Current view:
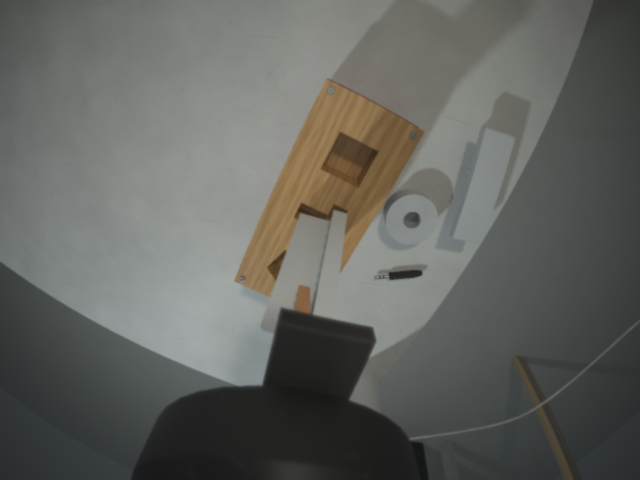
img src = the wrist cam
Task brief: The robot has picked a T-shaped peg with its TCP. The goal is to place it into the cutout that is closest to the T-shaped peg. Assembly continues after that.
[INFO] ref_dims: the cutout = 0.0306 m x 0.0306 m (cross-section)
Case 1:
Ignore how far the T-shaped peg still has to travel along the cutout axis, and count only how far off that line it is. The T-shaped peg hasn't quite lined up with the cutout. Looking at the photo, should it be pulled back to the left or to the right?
It should be pulled back to the left.

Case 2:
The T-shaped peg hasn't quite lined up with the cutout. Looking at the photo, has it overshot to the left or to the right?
It has overshot to the right.

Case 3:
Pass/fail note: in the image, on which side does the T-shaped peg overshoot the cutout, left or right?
Right

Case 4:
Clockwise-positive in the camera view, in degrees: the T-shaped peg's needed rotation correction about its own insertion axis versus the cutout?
12°

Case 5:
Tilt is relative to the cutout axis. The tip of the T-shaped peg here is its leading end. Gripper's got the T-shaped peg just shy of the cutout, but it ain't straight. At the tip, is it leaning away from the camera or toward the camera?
Toward

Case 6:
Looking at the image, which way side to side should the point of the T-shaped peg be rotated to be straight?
Left

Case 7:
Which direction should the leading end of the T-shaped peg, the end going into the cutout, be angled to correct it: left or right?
left

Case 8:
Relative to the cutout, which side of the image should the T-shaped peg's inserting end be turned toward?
Left
